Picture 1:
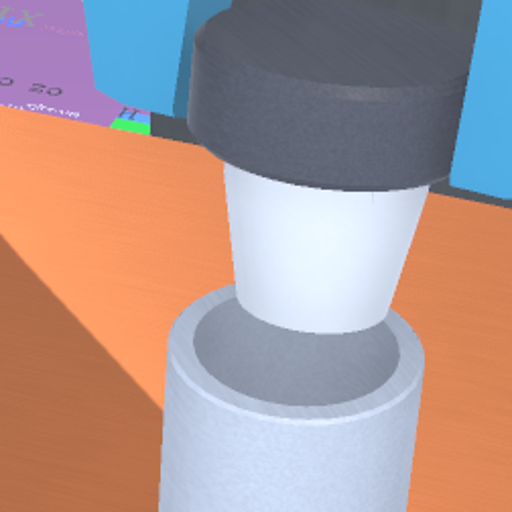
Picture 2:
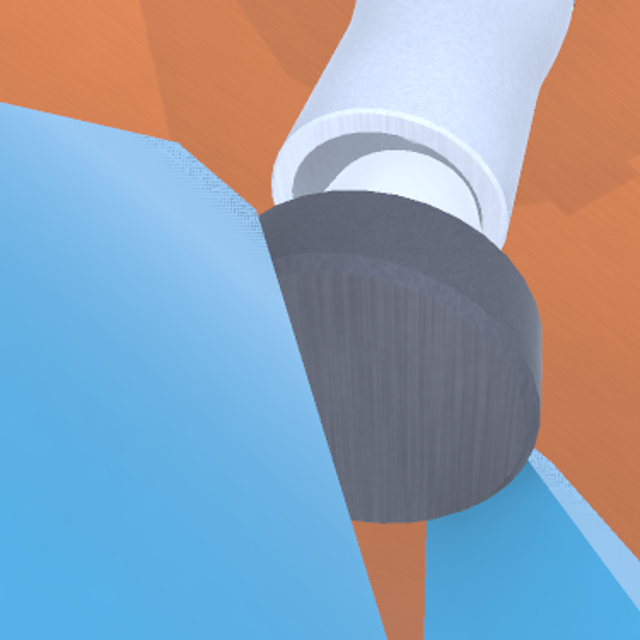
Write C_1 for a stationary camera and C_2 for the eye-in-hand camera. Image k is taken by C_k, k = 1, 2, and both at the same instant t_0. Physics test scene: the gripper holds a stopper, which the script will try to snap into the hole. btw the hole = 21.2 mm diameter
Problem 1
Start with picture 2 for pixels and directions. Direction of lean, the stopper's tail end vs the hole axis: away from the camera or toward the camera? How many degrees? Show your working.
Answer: If it were straight, the stopper would be seen about 43° from end-on
It's seen about 34° from end-on
Its tail end leans 43 - 34 = 9° toward the camera, so its leading end points away from the camera
=> 9° toward

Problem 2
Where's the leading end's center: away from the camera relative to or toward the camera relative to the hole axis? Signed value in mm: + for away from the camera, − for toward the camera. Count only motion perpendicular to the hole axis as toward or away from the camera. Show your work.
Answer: Picture 2: leading end at [401, 216], hole at [384, 212]
Picture 1: leading end at [312, 300], hole at [296, 345]
Let g be the gap along the axis, d the offset away from picture 2's camera, and s the offset to the right in picture 2
s ≈ 1.8 mm
In picture 2 it looks -0.2 mm out along the axis: 0.68 g + 0.73 d - 0.01 s = -0.2
In picture 1 it looks 4.7 mm out along the axis: 0.83 g - 0.55 d + 0.09 s = 4.7
Solving: g = 3.3 mm, d = -3.3 mm
=> -3.3

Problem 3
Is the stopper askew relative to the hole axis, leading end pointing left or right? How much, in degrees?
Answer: 2° left
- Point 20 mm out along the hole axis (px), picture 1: [312, 175]
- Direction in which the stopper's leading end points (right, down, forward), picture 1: [-0.10, 0.91, 0.39]
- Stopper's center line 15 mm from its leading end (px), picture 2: [376, 307]
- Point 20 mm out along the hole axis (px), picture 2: [332, 349]
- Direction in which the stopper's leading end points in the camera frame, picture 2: [0.24, -0.57, 0.79]
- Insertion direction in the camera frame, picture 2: [0.31, -0.66, 0.69]
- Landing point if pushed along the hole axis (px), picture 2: [408, 196]
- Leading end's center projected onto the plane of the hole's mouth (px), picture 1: [310, 327]
